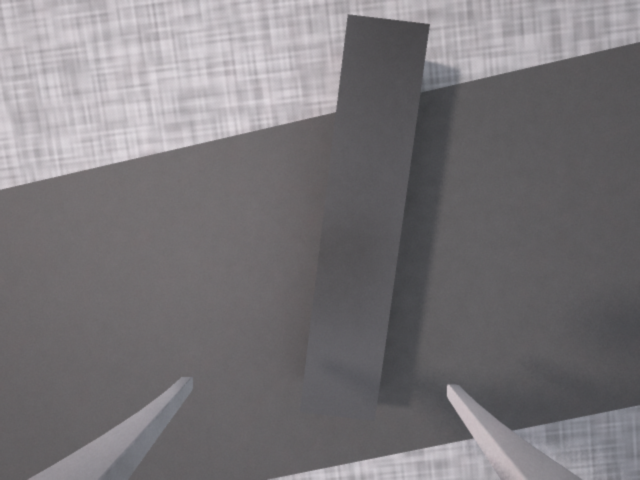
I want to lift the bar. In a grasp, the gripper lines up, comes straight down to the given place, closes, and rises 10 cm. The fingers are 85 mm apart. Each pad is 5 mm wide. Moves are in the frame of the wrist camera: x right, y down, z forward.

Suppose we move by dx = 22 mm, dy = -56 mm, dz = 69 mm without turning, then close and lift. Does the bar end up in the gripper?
Yes.

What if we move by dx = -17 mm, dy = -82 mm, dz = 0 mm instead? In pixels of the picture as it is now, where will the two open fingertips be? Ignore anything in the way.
(143, 139) and (396, 145)

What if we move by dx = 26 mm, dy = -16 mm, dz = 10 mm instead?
(273, 328) and (506, 334)
